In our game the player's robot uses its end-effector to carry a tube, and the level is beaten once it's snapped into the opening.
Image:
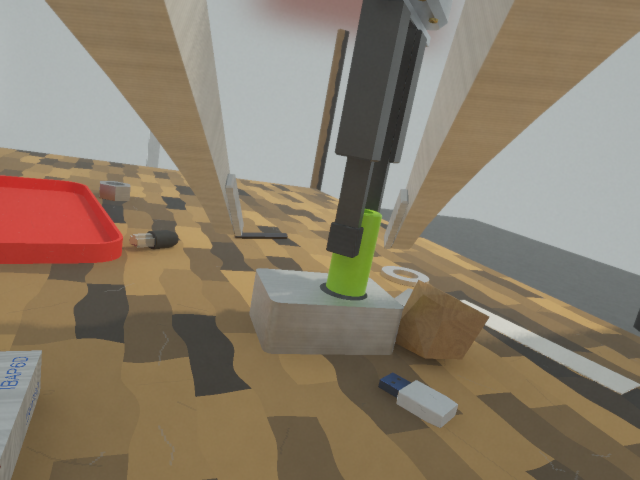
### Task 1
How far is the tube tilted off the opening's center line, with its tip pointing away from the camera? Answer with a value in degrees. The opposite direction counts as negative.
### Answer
0
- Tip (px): (345,288)
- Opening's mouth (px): (343,290)
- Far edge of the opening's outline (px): (345,283)
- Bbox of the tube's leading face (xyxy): [326, 281, 365, 296]
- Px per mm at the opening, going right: 1.7
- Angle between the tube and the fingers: 0°
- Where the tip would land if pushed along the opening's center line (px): (345,290)
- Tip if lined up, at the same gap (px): (344,288)
